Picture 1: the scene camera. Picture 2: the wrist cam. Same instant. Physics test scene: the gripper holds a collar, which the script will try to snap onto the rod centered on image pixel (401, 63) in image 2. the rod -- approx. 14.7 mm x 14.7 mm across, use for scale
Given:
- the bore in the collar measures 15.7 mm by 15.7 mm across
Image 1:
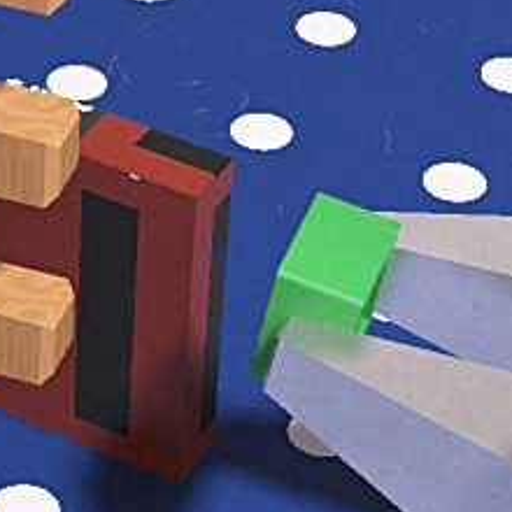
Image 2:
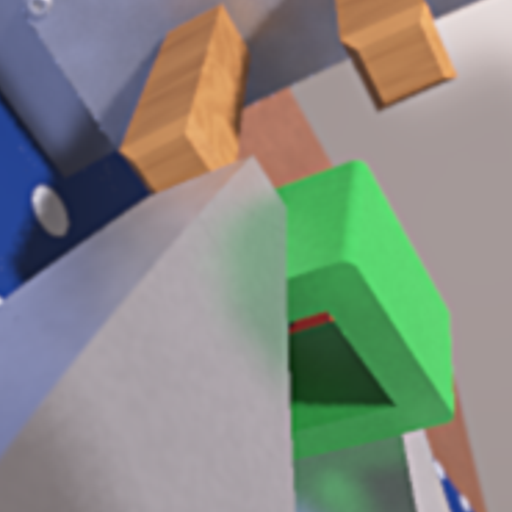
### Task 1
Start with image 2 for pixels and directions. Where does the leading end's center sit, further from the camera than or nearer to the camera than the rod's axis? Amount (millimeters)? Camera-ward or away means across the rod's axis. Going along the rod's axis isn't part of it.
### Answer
6.4 mm further
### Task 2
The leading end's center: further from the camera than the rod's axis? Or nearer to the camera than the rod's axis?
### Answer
further
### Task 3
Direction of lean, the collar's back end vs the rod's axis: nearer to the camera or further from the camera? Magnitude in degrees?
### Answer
2° further
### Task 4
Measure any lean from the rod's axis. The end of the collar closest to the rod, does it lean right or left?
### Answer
It leans right.
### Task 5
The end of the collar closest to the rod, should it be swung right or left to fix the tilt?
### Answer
It should be swung left.
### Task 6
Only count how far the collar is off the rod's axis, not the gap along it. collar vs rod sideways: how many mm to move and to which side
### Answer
16.6 mm, right
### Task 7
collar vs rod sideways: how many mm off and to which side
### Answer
16.6 mm, left
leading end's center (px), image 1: [283, 282]
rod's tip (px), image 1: [69, 155]
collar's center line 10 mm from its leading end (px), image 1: [335, 302]
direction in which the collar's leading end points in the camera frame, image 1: [-0.91, -0.34, 0.24]
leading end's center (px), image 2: [311, 275]
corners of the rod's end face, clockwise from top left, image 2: [357, 49], [420, 21], [444, 77], [384, 103]
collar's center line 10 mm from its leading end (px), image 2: [301, 337]
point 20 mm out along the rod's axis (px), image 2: [419, 121]
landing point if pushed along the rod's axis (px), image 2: [305, 114]
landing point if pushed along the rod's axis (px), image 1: [68, 229]
